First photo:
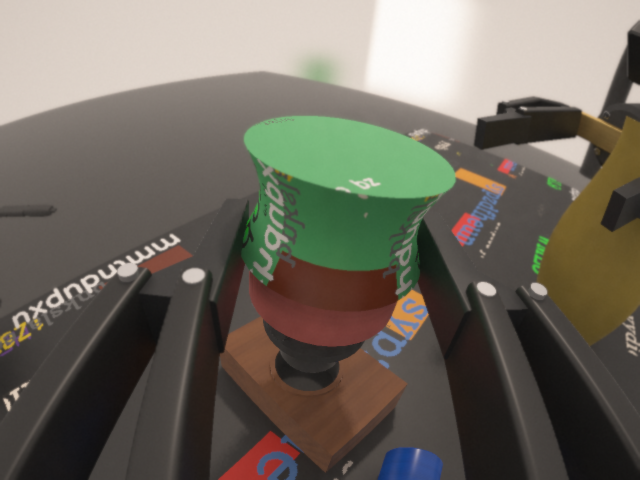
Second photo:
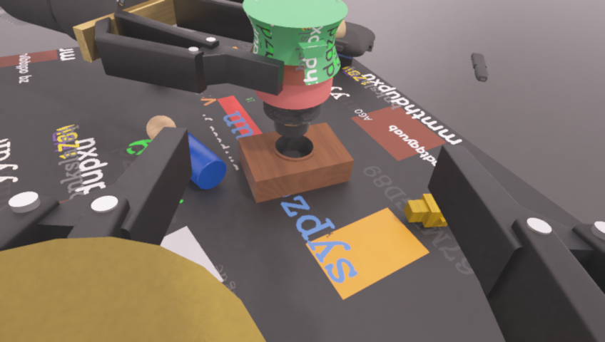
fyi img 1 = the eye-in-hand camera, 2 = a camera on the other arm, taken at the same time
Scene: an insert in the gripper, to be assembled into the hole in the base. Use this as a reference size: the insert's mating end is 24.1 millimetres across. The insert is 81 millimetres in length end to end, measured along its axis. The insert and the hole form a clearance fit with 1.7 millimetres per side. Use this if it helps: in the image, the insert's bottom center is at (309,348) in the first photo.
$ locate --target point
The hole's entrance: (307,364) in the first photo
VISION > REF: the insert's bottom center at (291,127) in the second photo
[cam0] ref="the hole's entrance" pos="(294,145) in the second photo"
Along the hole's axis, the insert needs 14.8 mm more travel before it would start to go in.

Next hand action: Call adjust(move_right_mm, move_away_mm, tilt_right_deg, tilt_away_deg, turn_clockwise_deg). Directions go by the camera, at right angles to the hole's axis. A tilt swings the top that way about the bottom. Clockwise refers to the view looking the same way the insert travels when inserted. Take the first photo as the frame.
adjust(-0.1, 3.3, -2, 0, 0)
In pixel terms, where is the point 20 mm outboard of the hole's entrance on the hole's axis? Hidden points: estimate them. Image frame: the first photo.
(311,333)
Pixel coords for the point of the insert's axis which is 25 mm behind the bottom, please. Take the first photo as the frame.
(319,303)
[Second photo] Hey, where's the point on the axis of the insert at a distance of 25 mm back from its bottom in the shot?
(292,96)
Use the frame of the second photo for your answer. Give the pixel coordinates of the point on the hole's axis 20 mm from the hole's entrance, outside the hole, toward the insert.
(296,122)
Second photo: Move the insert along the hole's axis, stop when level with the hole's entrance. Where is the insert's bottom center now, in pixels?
(290,143)
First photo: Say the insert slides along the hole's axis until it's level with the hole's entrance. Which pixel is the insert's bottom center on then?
(306,370)
